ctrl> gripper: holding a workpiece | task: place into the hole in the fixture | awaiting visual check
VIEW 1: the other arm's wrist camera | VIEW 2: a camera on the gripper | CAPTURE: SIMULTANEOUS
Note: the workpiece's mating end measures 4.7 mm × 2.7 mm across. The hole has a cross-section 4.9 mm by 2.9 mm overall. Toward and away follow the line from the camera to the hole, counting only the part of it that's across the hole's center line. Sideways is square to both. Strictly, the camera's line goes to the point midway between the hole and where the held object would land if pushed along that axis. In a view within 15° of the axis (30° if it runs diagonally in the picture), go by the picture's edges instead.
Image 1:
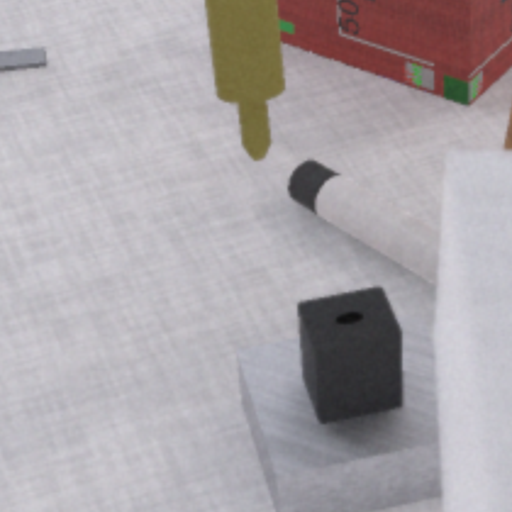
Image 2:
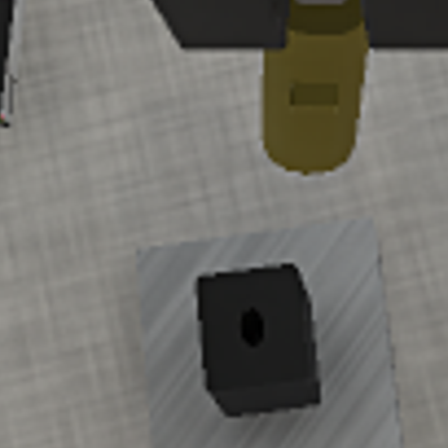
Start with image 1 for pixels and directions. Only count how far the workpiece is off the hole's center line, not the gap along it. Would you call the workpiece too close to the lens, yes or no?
No
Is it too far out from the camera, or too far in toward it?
Too far out from the camera, 8.1 mm.
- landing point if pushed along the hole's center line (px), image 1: (269,291)
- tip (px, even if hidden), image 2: (306,163)
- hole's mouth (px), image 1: (349,318)
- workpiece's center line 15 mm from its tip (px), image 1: (248,73)
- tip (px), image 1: (258,158)
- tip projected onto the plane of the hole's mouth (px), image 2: (327,230)
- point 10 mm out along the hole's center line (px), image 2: (241,307)
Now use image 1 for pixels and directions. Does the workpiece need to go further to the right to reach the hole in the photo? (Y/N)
Y
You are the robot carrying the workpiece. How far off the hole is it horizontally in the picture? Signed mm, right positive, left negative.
-12.8 mm
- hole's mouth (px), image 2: (252,327)
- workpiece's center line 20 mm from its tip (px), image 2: (311,100)
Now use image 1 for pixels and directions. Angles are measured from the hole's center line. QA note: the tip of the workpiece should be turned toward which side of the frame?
Left
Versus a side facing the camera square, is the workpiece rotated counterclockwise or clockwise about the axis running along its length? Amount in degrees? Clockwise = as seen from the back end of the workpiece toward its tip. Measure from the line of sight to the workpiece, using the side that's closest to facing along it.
Unclear from this view: probably between 19° clockwise and 12° counterclockwise. A closer look or another angle would help.
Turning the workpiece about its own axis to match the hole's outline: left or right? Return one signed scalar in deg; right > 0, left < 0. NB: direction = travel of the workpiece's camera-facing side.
+8
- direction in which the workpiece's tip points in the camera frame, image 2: [-0.12, 0.34, 0.93]
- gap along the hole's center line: 27.4 mm
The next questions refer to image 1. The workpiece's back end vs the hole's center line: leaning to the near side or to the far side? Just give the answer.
far side
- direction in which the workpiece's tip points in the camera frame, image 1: [0.08, 0.85, 0.53]
